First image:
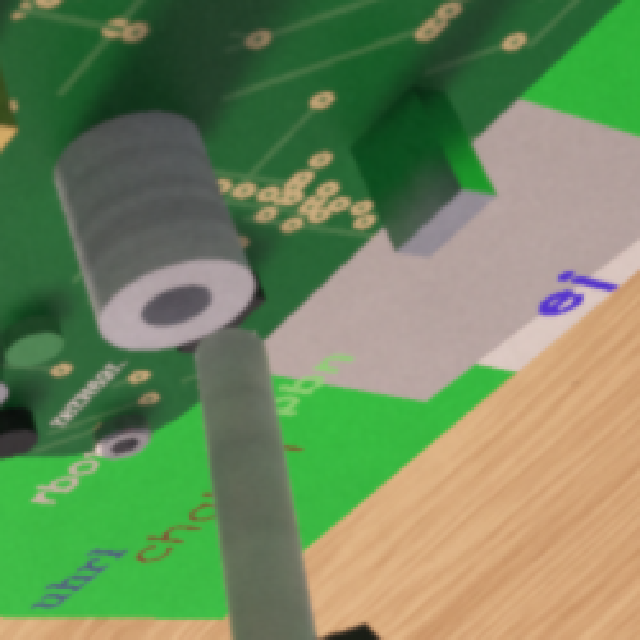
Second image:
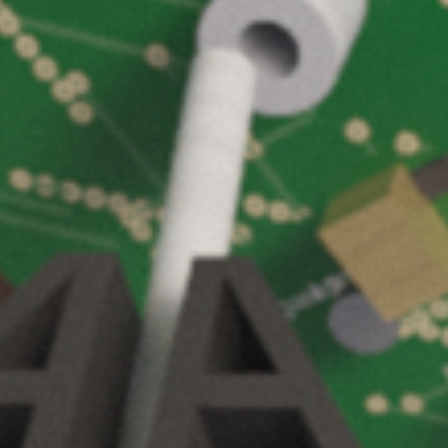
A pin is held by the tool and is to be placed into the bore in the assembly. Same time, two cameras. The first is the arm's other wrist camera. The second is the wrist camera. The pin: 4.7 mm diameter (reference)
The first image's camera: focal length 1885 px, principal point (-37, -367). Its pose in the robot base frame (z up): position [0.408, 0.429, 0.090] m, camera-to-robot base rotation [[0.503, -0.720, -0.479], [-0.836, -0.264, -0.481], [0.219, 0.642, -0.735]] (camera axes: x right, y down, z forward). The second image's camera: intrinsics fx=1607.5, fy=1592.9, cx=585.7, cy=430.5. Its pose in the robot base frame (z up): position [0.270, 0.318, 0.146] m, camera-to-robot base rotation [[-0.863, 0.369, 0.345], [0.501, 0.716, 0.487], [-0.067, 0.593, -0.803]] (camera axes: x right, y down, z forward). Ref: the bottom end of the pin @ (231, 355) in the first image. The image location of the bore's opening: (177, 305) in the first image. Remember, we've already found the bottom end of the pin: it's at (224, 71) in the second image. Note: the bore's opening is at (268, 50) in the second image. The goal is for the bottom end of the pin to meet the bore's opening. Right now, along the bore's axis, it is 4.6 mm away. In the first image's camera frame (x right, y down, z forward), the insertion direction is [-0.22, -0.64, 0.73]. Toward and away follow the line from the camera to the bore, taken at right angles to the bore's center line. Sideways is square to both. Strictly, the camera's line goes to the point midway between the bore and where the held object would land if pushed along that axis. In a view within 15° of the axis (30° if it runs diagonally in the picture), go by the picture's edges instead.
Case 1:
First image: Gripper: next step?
Tilt the pin's back end 8 degrees right and 20 degrees farther from the camera, pivoting on its tip. Move the pin 2.3 mm left. Then guide it straight in.
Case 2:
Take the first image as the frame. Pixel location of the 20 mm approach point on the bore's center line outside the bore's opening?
(280, 613)
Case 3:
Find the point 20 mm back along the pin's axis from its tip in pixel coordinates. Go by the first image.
(273, 630)
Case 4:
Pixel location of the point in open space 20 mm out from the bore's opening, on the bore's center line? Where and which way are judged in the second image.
(201, 168)
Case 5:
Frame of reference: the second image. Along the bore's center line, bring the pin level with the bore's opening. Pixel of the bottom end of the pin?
(238, 47)
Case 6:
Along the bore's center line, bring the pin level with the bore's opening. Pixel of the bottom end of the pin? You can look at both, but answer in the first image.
(208, 291)
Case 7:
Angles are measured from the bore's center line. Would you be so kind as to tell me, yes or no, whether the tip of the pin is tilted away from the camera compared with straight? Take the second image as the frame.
No
